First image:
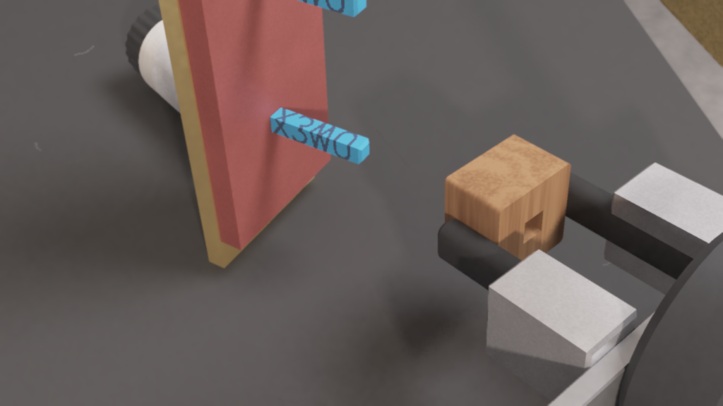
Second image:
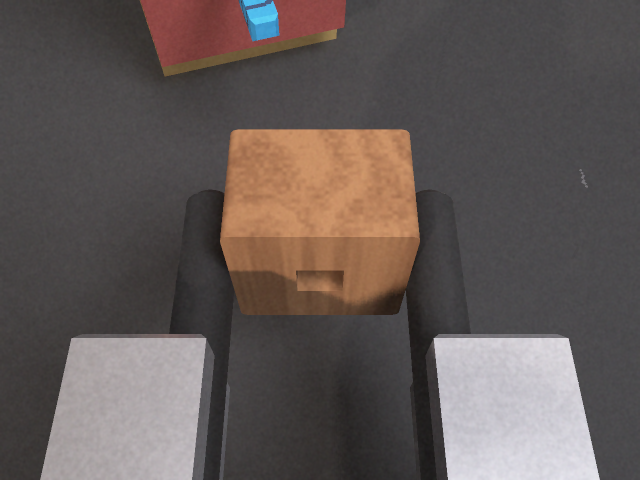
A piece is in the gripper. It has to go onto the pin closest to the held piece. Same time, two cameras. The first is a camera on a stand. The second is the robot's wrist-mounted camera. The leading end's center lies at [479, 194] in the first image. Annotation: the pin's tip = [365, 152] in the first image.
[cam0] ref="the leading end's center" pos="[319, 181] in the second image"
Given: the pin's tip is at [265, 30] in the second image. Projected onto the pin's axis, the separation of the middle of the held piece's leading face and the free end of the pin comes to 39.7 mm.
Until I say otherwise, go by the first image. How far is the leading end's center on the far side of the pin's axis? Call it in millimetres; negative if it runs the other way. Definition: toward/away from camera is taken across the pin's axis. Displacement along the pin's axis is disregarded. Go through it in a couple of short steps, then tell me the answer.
The first image: leading end at [479, 194], pin at [365, 152]
The second image: leading end at [319, 181], pin at [265, 30]
Let g be the gap along the axis, d the offset away from the first image's camera, and s the offset downward in the first image
s ≈ 0.3 mm
In the first image it looks 36.3 mm out along the axis: 0.91 g + 0.41 d = 36.3
In the second image it looks -0.1 mm across the axis (right is positive): 0.58 d - 0.81 s = -0.1
Solving: g = 39.8 mm, d = 0.2 mm
So: +0.2
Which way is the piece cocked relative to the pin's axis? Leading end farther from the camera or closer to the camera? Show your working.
If it were straight, the piece would be seen about 73° from end-on
It's seen about 59° from end-on
Its tail end leans 73 - 59 = 14° closer to the camera, so its leading end points farther from the camera
So: Farther
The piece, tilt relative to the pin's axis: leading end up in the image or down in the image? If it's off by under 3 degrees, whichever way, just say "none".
Up
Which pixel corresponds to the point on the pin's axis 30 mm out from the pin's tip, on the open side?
[450, 183]
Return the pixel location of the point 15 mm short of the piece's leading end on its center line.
[517, 217]
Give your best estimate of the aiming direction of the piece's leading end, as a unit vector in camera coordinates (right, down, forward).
[-0.67, -0.45, 0.60]
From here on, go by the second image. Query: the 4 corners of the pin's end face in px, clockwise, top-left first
[255, 24], [275, 20], [276, 36], [256, 40]
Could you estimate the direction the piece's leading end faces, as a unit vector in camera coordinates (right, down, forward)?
[0.00, -0.87, 0.50]
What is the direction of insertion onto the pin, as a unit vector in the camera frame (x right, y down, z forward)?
[-0.29, -0.85, 0.43]
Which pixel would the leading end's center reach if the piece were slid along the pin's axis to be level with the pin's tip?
[266, 32]
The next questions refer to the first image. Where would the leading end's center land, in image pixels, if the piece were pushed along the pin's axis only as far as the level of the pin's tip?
[365, 153]
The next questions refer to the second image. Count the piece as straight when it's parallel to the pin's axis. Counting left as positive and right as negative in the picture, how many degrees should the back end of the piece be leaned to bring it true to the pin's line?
-16°
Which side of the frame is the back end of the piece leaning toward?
Left
